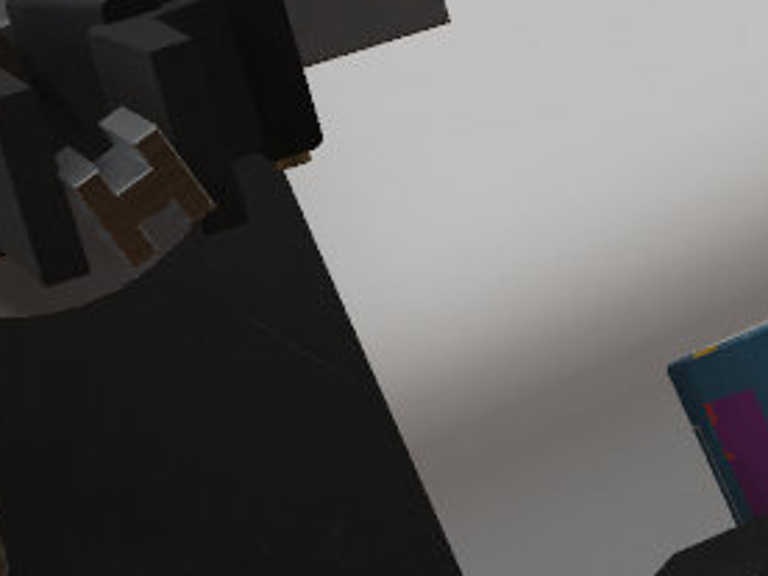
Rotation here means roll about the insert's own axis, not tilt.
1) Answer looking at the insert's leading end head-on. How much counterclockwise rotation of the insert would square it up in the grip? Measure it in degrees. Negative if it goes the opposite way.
-19

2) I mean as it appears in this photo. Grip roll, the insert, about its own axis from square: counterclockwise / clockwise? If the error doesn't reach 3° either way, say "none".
counterclockwise

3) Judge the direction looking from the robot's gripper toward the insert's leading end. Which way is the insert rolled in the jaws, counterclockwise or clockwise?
clockwise
